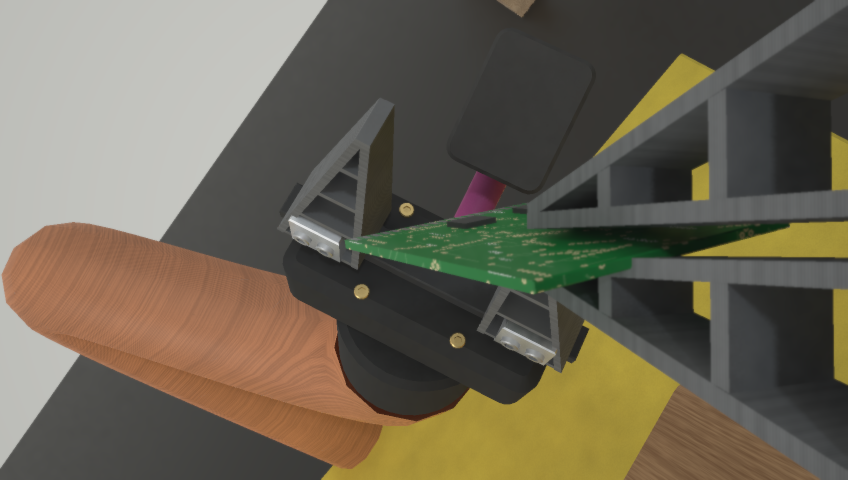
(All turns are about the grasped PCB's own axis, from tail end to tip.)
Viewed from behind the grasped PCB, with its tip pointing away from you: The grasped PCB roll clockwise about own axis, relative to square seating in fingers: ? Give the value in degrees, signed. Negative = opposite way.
-11

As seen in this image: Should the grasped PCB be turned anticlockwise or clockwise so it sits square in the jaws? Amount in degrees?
11° clockwise

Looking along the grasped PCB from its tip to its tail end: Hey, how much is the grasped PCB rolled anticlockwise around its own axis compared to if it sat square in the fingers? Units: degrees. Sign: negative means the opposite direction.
-11

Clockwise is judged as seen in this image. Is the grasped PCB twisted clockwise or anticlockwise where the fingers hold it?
anticlockwise
